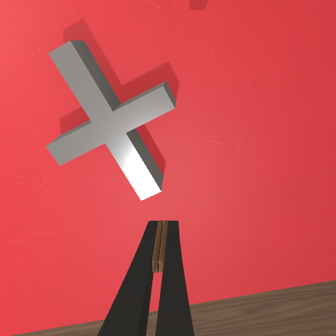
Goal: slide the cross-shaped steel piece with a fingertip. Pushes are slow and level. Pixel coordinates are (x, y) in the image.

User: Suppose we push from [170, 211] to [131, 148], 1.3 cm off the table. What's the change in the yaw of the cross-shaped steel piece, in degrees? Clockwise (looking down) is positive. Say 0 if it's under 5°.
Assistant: 0

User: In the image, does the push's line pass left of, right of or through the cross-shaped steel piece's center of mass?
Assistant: Through it

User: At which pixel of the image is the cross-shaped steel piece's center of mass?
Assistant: [113, 122]

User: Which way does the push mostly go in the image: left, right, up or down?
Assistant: up
